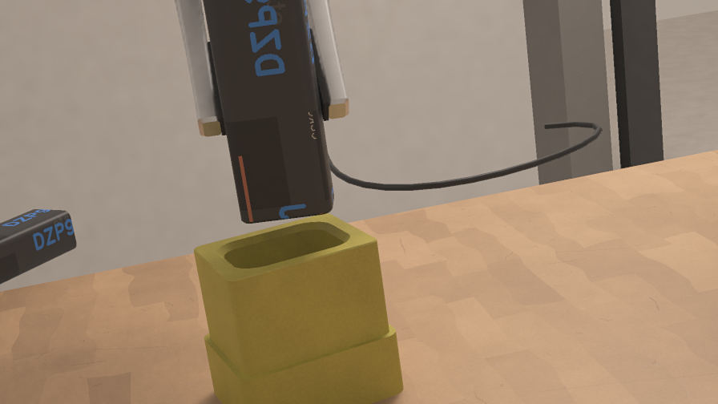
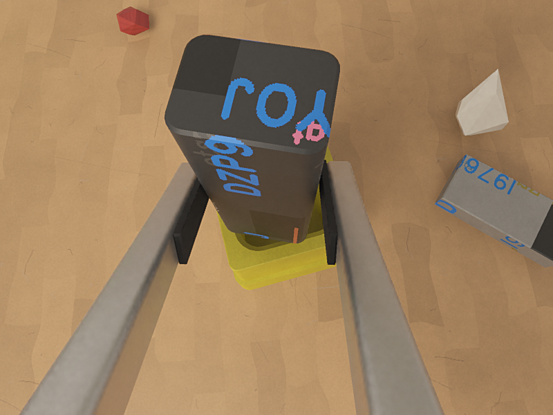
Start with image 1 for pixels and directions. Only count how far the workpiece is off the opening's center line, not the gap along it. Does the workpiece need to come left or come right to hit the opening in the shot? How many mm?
Left, 3.6 mm

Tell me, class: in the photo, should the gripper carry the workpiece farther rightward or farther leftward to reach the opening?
It should carry it farther leftward.

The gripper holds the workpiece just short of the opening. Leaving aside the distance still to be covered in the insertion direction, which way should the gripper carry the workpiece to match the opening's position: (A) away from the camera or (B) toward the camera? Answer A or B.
B

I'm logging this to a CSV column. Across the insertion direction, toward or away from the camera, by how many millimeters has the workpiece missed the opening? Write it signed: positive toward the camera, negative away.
-5.4
